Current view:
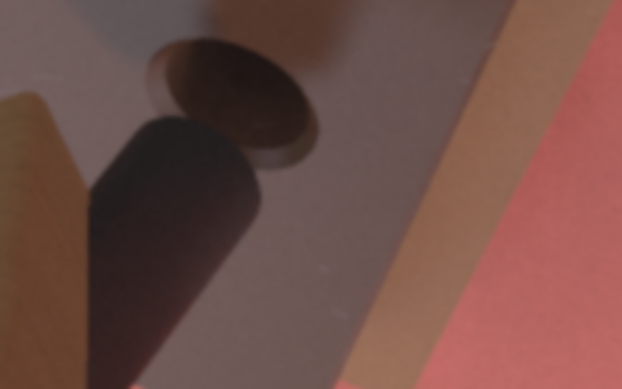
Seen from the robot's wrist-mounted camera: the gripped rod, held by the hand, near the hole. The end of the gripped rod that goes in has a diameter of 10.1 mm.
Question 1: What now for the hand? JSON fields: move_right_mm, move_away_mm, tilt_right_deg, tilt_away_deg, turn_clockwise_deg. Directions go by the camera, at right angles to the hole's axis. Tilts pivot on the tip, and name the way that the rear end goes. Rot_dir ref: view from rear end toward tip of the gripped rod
{"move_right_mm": 0.0, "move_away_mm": 0.0, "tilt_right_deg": 8, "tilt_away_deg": 7, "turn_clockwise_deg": 0}
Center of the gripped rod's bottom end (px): (194, 177)
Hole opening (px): (231, 105)
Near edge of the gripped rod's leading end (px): (219, 131)
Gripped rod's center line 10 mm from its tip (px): (125, 266)
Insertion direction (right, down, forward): [0.35, -0.74, 0.57]
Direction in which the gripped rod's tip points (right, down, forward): [0.43, -0.61, 0.66]
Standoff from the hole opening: 7 mm
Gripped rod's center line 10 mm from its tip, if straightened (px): (138, 285)
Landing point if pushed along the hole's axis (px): (231, 105)
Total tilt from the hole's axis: 10.1°
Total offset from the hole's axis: 0 mm
